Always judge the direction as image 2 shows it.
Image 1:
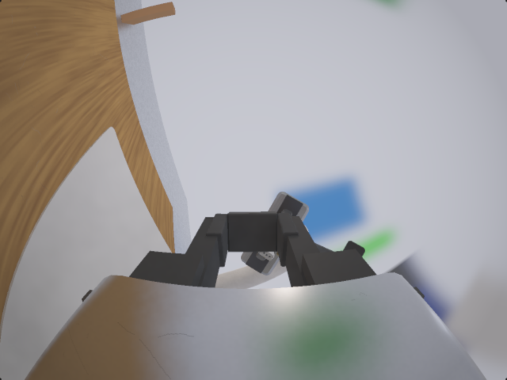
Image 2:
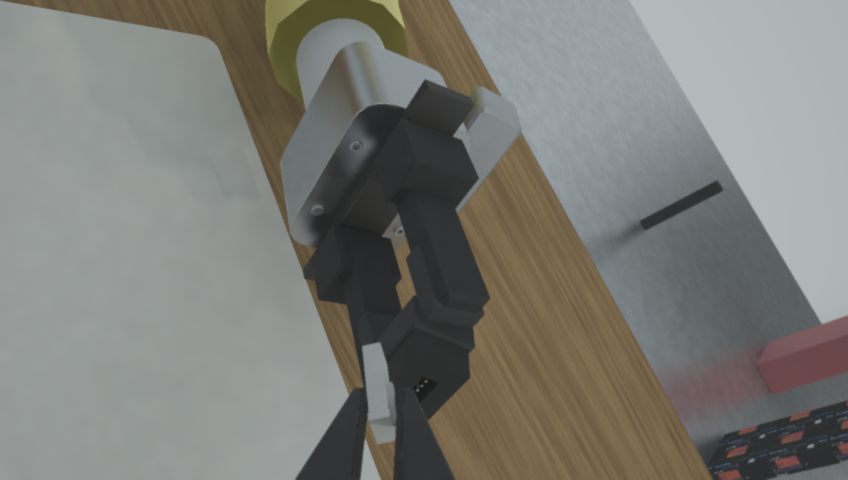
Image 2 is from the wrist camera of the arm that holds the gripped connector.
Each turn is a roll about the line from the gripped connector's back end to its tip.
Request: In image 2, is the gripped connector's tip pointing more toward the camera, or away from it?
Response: Away
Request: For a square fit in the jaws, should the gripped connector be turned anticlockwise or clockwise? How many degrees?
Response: 7.9° clockwise
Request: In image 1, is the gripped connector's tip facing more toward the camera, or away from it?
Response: Toward
